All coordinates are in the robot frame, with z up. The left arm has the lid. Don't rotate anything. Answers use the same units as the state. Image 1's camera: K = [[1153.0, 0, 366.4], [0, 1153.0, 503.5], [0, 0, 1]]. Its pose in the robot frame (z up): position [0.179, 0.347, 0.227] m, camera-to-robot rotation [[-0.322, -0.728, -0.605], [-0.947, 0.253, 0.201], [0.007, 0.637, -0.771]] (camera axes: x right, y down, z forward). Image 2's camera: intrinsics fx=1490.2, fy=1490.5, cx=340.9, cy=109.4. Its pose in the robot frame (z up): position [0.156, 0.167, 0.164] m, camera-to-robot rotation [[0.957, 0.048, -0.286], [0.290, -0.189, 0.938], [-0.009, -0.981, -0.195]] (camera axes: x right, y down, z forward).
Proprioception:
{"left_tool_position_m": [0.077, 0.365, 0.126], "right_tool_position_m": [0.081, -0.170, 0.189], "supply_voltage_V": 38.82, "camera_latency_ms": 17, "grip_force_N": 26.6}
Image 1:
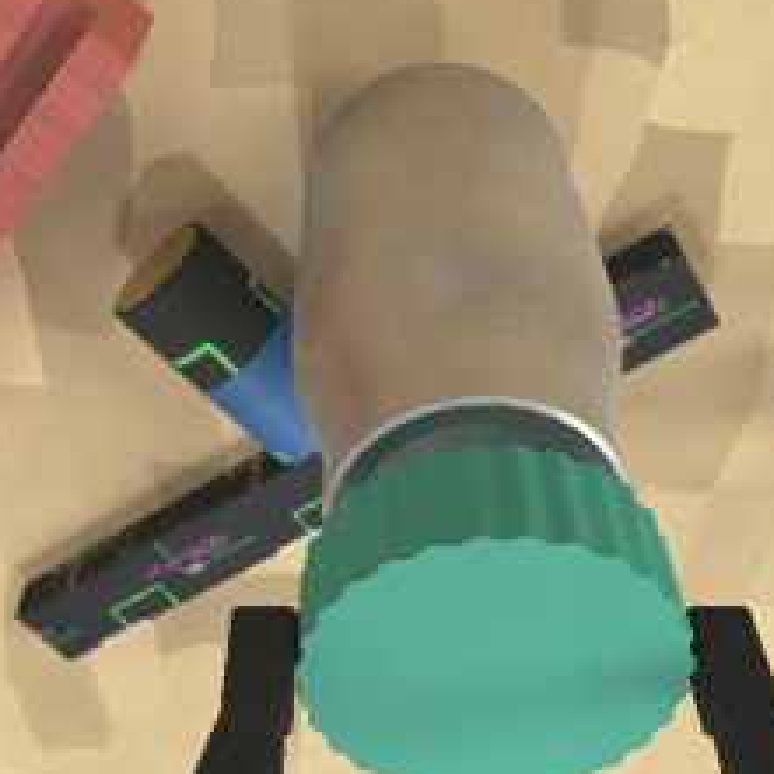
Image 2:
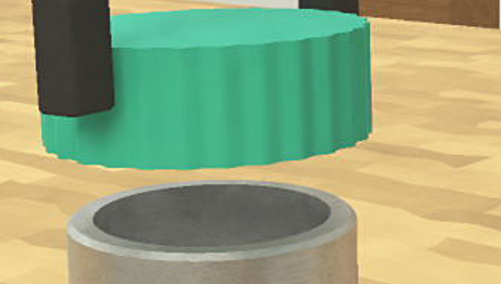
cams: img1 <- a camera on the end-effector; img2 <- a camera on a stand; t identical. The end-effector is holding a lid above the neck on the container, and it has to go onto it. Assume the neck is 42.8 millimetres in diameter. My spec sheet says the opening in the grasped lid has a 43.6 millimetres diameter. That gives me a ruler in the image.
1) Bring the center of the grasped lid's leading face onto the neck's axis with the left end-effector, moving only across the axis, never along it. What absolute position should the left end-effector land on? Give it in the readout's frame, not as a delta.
[0.077, 0.365, 0.126]
